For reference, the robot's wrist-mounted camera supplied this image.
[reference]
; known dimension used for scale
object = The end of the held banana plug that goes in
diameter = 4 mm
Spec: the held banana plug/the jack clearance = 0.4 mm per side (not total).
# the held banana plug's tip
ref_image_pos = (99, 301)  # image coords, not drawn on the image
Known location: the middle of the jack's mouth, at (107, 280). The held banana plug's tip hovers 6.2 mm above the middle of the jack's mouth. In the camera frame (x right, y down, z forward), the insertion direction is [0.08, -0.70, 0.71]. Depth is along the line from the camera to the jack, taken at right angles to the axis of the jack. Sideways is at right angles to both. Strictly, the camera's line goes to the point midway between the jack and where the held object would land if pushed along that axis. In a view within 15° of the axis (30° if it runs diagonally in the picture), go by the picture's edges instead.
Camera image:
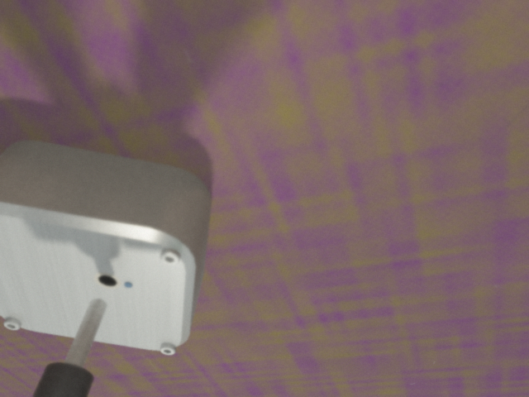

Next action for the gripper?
It's lined up and straight, so push it straight in.
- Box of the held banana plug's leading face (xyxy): [93, 298, 105, 305]
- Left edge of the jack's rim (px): (98, 277)
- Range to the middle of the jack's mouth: 12.3 cm
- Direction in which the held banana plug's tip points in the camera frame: [0.08, -0.69, 0.72]
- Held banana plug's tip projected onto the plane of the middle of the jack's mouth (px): (108, 280)
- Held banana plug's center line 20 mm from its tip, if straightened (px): (65, 383)
